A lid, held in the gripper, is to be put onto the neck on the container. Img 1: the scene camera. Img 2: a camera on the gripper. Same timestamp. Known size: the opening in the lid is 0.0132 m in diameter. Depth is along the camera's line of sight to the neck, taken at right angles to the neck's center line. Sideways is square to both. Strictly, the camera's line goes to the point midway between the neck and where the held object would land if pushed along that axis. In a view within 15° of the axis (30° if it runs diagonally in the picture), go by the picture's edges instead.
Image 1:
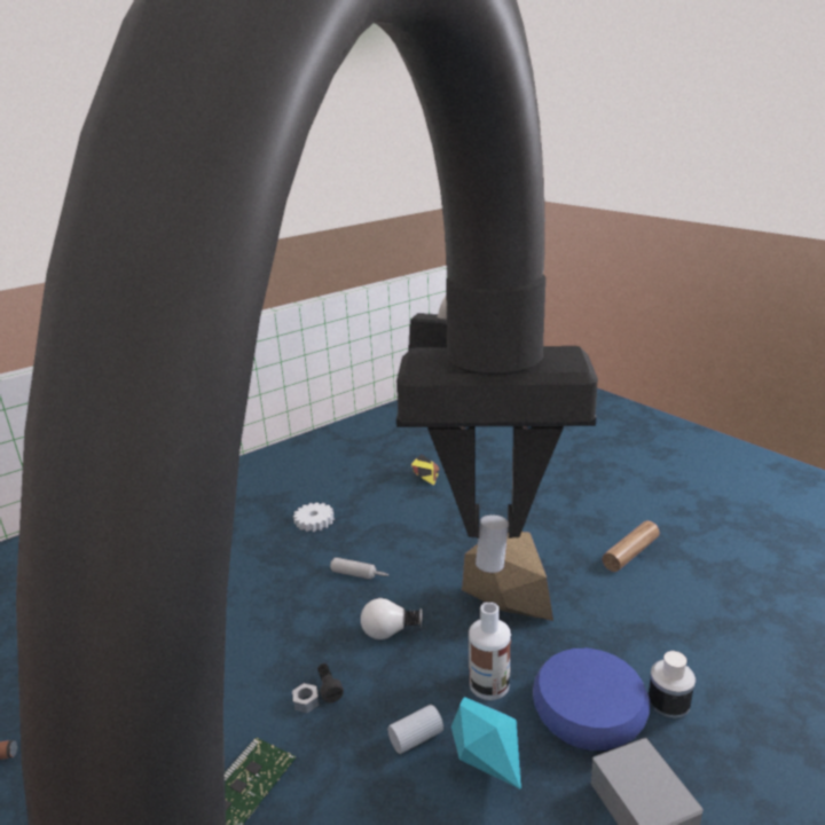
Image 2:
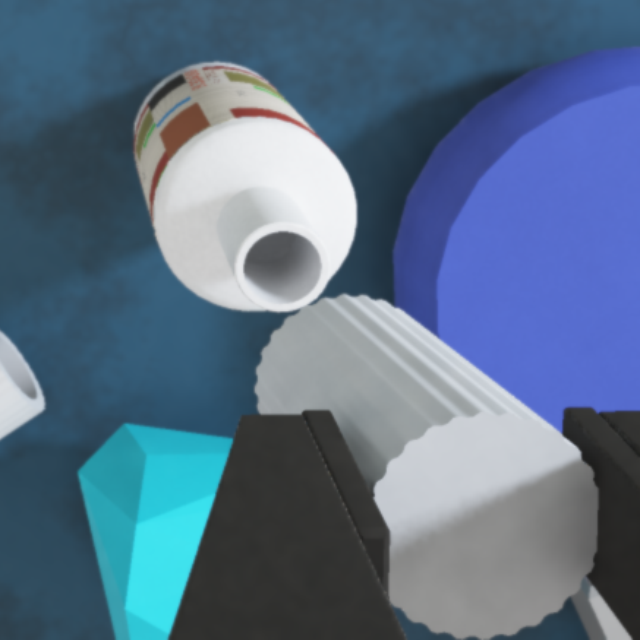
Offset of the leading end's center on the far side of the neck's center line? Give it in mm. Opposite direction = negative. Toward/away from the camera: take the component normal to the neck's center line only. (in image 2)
0
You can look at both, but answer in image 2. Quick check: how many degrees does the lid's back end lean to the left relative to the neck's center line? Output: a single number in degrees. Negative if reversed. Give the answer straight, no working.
-7
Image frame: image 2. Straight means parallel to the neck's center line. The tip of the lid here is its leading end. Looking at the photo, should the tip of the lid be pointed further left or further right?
It should be pointed further right.
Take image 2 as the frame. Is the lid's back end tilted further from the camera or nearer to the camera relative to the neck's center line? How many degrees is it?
1° nearer
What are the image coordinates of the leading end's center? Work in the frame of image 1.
(489, 564)
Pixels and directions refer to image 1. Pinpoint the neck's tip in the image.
(489, 608)
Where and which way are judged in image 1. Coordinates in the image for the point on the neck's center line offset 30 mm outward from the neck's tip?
(489, 571)
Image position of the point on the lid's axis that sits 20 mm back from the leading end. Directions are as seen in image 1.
(492, 537)
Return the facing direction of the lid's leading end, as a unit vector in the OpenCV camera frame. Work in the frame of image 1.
[-0.06, 0.93, 0.37]
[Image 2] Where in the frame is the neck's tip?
(282, 267)
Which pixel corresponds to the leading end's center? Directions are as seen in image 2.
(345, 382)
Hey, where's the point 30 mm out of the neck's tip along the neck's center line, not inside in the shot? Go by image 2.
(335, 365)
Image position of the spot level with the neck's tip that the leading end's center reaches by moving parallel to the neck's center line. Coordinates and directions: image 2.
(281, 264)
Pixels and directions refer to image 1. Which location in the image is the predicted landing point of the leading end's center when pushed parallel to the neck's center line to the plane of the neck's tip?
(489, 607)
